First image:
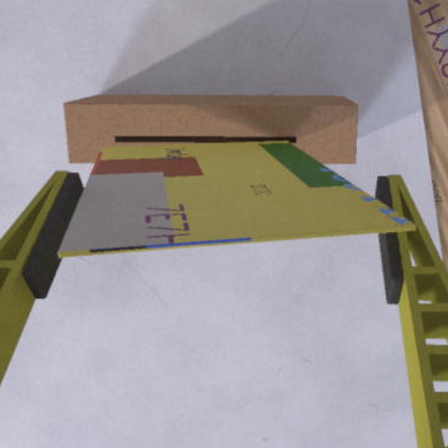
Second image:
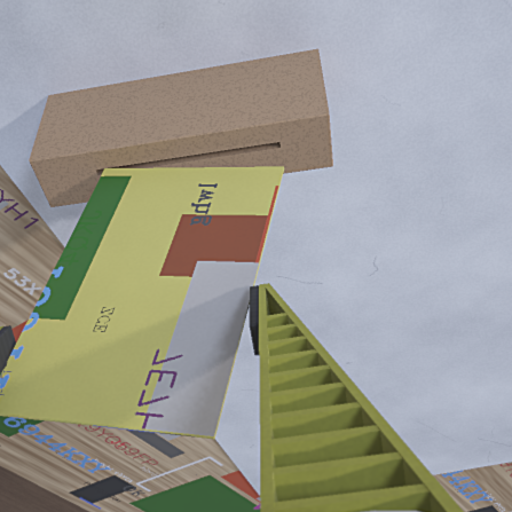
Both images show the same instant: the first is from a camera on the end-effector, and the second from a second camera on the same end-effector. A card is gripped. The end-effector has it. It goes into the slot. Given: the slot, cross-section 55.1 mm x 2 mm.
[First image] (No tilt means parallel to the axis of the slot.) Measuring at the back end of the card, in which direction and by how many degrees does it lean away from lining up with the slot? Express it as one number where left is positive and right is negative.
-12.3°

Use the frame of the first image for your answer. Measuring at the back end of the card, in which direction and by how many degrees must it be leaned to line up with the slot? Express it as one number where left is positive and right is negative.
+12.3°

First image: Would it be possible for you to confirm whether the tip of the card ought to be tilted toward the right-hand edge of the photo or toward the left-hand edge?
It ought to be tilted toward the right-hand edge.

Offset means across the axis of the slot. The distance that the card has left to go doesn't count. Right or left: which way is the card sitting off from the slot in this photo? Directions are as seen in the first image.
left

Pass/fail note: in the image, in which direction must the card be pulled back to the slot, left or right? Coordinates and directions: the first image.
Right

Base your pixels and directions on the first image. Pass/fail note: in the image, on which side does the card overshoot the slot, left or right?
Left

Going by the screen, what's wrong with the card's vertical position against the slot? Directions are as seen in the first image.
It's low

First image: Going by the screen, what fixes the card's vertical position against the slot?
Bring it higher
